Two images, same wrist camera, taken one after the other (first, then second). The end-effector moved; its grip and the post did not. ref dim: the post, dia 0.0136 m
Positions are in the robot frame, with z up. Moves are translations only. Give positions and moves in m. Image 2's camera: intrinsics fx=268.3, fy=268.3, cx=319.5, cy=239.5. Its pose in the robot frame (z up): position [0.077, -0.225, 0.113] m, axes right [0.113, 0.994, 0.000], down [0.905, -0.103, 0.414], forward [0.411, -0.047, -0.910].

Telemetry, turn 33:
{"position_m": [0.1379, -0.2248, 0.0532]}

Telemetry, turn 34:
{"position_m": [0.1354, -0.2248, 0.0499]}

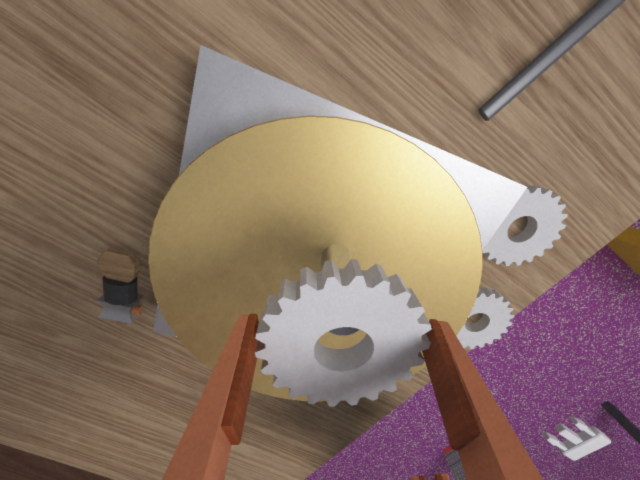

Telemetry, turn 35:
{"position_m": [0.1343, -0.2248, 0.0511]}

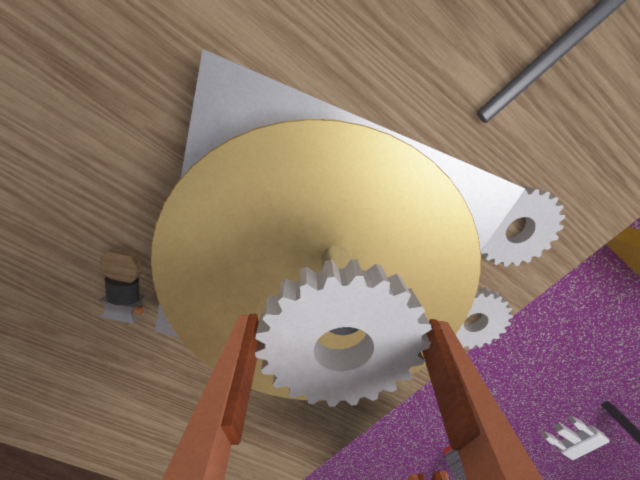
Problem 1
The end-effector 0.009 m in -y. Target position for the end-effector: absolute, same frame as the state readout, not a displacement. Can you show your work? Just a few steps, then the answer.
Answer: Now at [0.1343, -0.2248, 0.0511]
Move by [0.0000, -0.0090, 0.0000]
x: 0.1343 + 0.0000 = 0.1343
y: -0.2248 - 0.0090 = -0.2338
z: 0.0511 + 0.0000 = 0.0511
Answer: [0.1343, -0.2338, 0.0511]
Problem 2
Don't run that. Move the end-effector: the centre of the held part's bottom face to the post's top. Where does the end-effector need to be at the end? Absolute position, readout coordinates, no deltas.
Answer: [0.1328, -0.2235, 0.0485]
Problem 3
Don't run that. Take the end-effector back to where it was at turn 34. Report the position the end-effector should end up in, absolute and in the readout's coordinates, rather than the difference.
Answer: [0.1354, -0.2248, 0.0499]
